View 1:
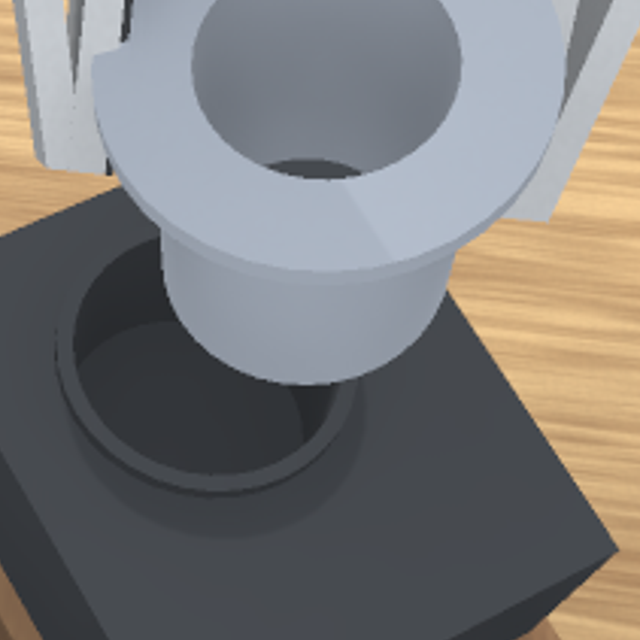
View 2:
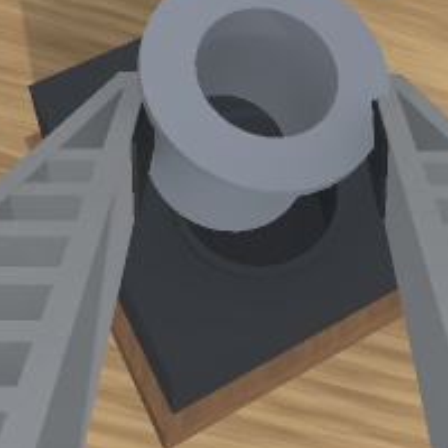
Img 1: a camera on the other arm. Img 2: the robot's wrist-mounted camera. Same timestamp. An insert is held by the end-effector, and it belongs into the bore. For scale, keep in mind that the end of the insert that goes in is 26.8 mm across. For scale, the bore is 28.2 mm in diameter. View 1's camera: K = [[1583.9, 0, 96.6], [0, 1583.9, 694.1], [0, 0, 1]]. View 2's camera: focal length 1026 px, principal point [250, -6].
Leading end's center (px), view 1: [305, 254]
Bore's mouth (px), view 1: [208, 350]
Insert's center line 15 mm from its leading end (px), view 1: [315, 158]
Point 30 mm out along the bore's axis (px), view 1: [267, 175]
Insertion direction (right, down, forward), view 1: [-0.10, 0.29, 0.95]
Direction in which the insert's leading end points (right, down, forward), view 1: [0.07, 0.27, 0.96]
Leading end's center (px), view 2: [226, 151]
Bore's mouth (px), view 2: [258, 187]
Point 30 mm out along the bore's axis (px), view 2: [271, 112]
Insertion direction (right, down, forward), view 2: [-0.06, 0.54, 0.84]
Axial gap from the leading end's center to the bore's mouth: 17.1 mm
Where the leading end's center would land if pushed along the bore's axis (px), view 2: [222, 191]
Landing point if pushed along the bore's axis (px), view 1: [268, 346]

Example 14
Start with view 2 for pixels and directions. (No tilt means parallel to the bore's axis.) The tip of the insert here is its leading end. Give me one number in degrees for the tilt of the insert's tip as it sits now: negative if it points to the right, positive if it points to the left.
+9°

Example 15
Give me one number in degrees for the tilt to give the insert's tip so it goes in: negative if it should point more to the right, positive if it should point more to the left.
-9°

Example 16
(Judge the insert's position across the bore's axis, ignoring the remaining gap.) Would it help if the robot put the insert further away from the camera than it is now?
Yes

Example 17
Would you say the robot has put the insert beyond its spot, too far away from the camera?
No

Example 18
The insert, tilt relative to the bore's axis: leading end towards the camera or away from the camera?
Towards

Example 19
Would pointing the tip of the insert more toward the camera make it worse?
Yes

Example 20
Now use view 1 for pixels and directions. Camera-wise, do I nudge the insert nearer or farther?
nearer

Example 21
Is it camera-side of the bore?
No.

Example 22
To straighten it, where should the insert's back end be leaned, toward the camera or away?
It should be leaned away from the camera.

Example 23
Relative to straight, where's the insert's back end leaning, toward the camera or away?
It's leaning toward the camera.
